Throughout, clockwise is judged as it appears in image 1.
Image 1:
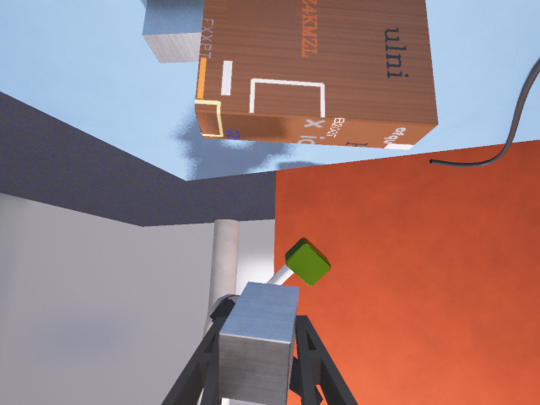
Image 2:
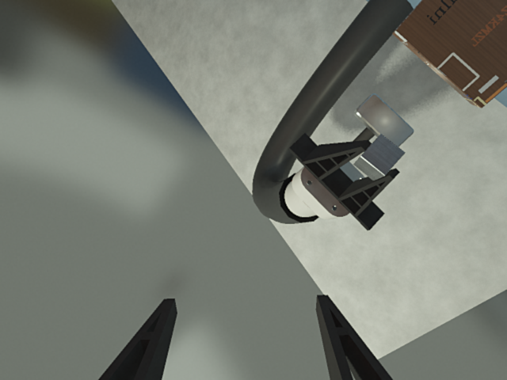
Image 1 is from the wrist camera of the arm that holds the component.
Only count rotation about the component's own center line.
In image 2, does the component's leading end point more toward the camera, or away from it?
toward
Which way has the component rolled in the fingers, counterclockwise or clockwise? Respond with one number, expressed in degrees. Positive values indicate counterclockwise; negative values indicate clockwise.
-4.9
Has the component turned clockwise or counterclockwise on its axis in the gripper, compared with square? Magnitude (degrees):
clockwise, 4.9 deg
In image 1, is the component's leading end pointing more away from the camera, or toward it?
away
